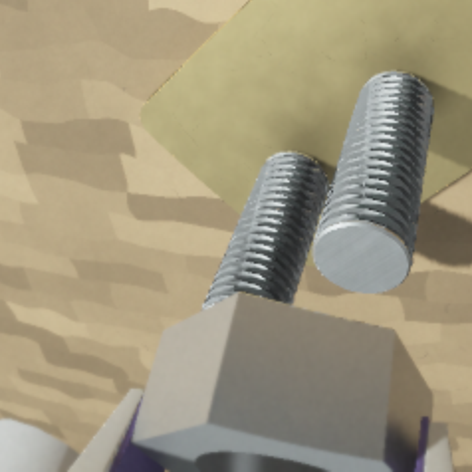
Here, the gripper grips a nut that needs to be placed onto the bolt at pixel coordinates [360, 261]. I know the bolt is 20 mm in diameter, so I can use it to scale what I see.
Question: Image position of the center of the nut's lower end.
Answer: (299,365)
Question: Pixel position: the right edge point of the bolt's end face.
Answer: (407,272)
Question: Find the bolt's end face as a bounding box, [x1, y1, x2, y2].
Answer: [314, 226, 407, 293]
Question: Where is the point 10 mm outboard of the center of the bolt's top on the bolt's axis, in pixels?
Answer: (352,299)
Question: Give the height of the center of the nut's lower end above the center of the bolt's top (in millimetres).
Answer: 40.8
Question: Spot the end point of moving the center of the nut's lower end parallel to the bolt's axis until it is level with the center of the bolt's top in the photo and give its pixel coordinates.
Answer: (348,181)
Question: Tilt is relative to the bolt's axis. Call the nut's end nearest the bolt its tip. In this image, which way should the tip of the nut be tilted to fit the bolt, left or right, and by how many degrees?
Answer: Right, 3 degrees
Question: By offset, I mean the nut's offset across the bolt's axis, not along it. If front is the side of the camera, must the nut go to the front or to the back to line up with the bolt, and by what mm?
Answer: To the back, 18.6 mm.
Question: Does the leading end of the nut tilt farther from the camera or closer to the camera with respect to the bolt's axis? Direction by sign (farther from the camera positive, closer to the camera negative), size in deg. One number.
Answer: -10
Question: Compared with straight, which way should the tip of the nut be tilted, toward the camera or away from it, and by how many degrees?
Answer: Away from the camera, 10°
